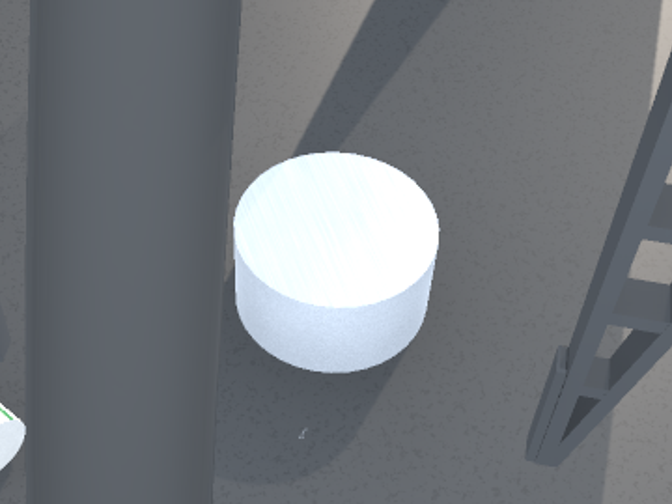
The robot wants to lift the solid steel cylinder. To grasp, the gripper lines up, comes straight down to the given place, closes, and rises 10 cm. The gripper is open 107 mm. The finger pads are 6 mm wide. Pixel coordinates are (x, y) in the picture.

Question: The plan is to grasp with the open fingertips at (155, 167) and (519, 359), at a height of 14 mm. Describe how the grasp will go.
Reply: It's held firmly, and lifts cleanly.
